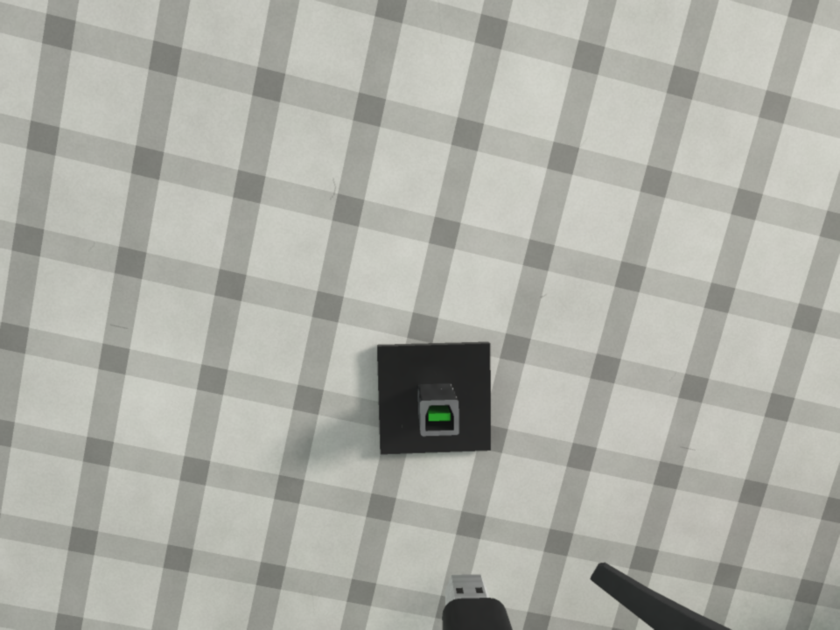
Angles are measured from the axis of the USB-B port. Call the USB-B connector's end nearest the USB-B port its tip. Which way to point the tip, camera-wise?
Toward the camera.

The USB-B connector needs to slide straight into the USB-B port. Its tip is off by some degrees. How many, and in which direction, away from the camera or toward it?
7.7 degrees, away from the camera.

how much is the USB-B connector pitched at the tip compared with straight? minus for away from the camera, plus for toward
-7.7°

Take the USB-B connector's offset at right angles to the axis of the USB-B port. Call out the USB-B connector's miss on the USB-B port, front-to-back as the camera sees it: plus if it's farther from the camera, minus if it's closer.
+17.3 mm
